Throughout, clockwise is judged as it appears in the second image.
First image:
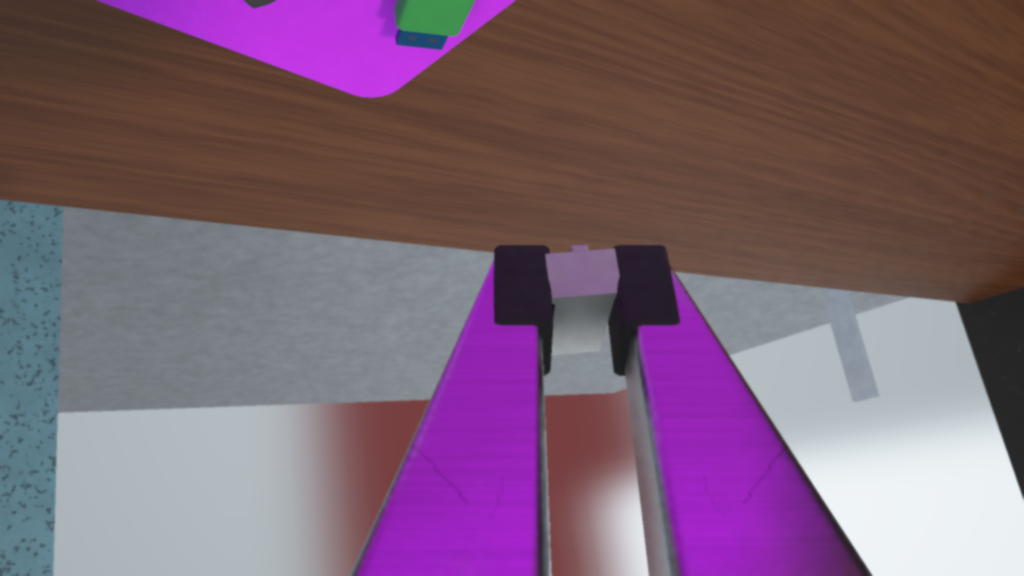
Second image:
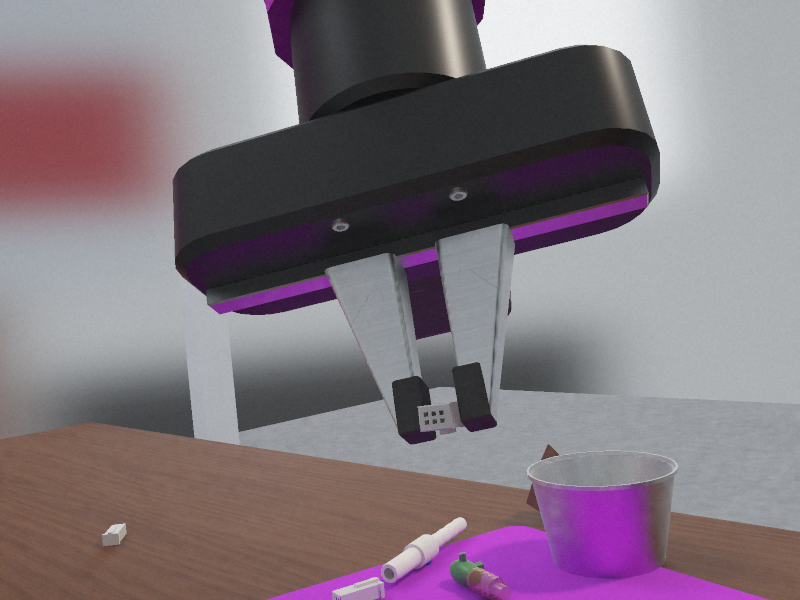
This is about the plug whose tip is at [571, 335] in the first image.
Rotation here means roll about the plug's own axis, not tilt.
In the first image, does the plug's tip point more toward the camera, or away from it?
away

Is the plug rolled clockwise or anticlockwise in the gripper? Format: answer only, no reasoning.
clockwise
